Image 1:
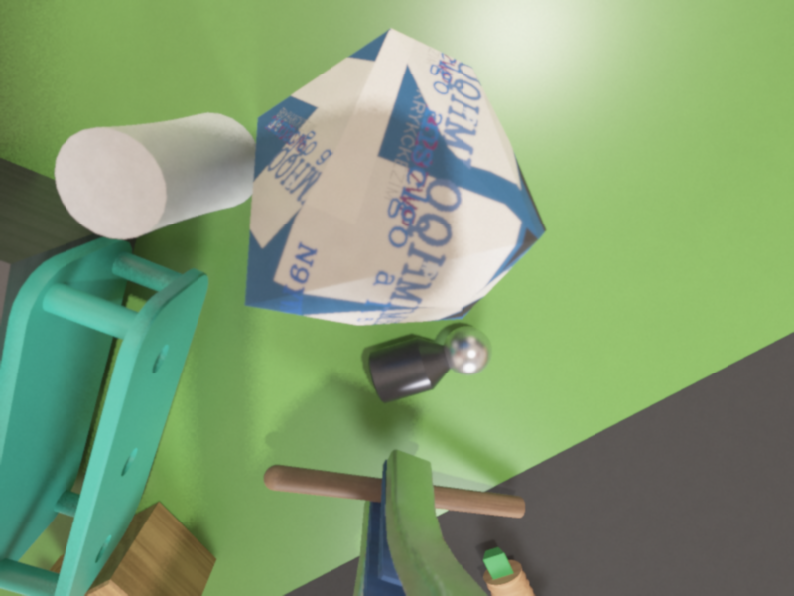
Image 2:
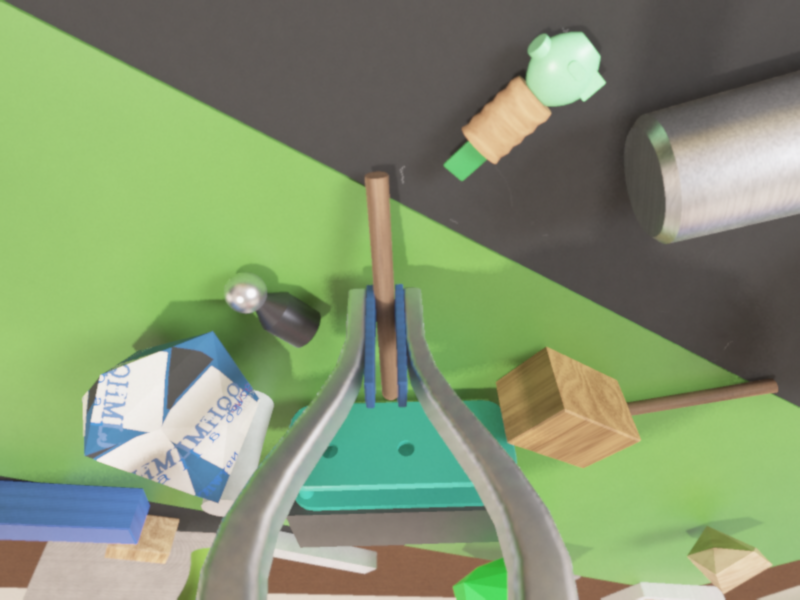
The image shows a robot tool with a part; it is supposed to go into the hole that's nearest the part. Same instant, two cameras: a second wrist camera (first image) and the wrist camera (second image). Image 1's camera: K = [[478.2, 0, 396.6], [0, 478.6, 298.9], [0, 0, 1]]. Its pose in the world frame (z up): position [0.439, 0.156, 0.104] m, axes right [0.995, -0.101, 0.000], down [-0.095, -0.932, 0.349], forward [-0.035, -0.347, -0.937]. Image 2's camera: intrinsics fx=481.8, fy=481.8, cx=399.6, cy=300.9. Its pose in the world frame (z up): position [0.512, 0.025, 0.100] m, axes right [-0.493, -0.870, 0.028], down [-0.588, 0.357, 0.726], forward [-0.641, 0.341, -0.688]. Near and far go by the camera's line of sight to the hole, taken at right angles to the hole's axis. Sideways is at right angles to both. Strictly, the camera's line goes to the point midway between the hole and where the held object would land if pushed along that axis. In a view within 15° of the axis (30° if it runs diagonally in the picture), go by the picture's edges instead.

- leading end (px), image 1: (264, 475)
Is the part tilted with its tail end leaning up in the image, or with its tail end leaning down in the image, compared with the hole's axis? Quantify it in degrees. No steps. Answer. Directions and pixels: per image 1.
11° up
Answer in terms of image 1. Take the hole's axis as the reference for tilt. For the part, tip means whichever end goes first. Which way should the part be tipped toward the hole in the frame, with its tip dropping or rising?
rising
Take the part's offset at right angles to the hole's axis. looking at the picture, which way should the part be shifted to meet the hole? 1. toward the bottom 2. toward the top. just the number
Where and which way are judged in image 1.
1
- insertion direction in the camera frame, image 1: [-0.91, -0.38, -0.14]
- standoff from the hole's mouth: 26 mm
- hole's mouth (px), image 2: (406, 448)
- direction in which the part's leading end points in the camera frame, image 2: [0.04, 0.84, 0.53]
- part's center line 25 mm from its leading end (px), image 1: (370, 488)
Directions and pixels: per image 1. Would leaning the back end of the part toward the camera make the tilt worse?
No
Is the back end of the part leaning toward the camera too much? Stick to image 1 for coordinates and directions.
No
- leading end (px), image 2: (391, 397)
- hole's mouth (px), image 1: (129, 462)
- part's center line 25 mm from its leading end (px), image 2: (386, 330)
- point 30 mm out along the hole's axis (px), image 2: (407, 400)
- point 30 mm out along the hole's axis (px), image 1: (268, 508)
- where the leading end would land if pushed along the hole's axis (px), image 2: (392, 439)
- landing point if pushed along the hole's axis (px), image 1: (143, 434)
